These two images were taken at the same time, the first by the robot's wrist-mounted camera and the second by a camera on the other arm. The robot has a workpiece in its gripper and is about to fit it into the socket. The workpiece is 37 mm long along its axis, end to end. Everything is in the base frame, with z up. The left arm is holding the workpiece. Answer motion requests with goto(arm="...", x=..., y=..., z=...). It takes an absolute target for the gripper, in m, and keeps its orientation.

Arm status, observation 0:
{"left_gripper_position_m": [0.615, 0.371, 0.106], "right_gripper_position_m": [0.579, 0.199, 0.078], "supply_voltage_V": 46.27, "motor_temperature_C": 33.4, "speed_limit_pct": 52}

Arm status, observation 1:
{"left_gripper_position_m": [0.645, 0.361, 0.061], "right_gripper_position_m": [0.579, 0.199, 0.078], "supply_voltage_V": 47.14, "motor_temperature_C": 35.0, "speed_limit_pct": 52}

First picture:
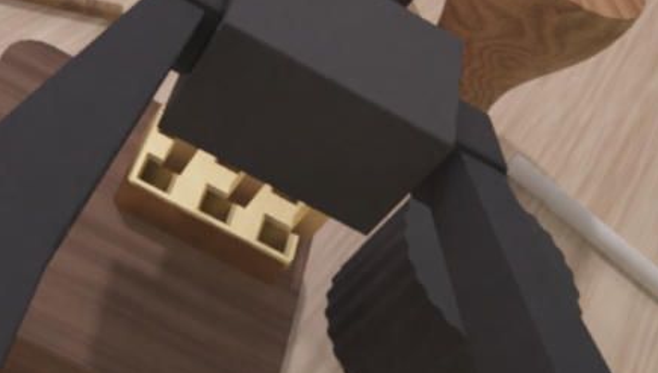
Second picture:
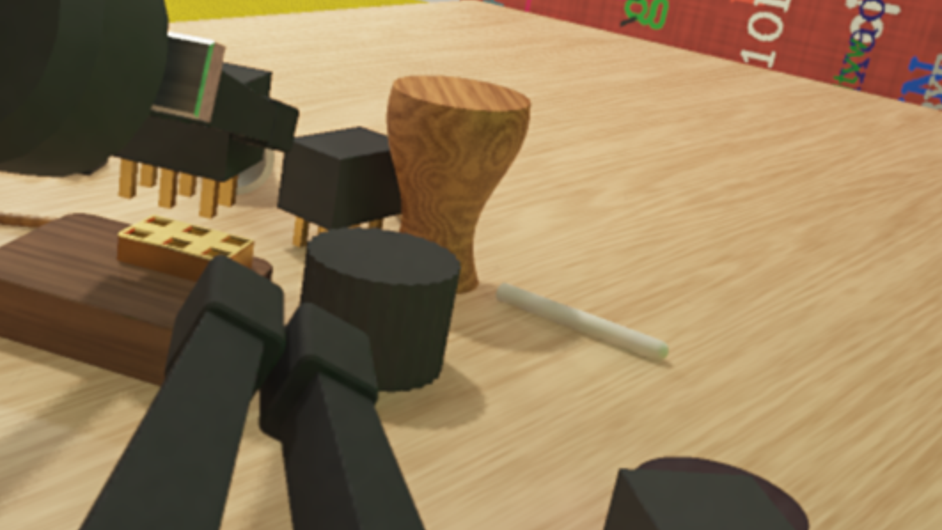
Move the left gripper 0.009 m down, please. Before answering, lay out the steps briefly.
Now at [0.645, 0.361, 0.061]
Move by [0.000, 0.000, -0.009]
x: 0.645 + 0.000 = 0.645
y: 0.361 + 0.000 = 0.361
z: 0.061 - 0.009 = 0.052
Final answer: goto(arm="left", x=0.645, y=0.361, z=0.052)
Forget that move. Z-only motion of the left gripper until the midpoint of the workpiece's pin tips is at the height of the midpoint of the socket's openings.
goto(arm="left", x=0.645, y=0.361, z=0.048)
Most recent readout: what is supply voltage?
47.14 V
